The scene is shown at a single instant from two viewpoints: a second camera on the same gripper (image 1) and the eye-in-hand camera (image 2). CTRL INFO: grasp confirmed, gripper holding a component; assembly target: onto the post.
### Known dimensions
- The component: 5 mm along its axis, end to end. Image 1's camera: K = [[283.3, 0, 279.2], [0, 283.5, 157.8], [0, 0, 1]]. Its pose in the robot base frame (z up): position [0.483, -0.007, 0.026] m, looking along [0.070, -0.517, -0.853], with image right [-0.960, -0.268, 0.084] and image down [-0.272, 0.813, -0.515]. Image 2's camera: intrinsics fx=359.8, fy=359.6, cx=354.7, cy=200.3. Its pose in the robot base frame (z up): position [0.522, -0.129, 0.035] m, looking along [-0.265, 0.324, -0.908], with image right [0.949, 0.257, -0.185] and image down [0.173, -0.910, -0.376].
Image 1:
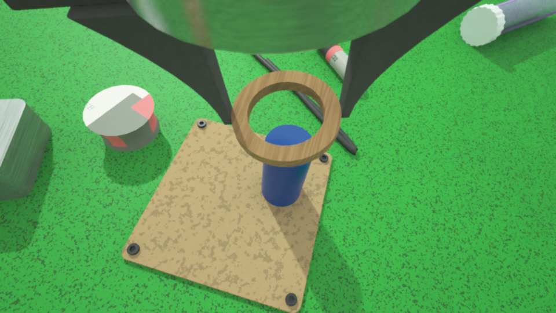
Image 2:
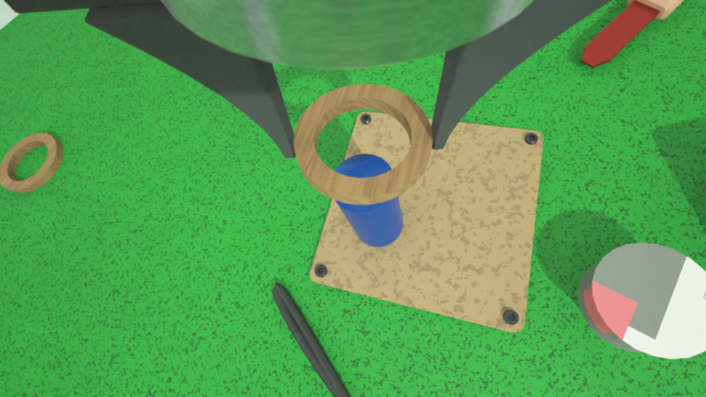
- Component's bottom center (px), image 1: (286, 119)
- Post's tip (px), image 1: (289, 145)
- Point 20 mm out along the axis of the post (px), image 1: (295, 117)
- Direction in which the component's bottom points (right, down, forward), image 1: [0.05, 0.45, 0.89]
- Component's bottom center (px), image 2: (363, 145)
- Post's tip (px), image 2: (362, 182)
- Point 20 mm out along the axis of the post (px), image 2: (351, 155)
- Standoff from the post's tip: 21 mm
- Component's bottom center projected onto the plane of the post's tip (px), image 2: (372, 175)
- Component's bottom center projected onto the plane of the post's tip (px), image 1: (281, 148)

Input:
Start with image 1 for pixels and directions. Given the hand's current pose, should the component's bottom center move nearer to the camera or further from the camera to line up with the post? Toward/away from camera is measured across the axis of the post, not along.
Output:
Further

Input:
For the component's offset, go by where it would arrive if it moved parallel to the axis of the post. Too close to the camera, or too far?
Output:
Too close.

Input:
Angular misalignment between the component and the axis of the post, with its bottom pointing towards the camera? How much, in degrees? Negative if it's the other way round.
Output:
-6

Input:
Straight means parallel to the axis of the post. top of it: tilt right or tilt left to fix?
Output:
right

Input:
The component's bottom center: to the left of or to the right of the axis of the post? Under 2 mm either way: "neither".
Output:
Left

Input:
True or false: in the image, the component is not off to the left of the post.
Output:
False

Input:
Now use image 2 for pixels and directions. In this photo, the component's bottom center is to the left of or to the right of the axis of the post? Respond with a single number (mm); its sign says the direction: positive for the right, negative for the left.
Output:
4

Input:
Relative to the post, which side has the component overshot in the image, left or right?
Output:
Right
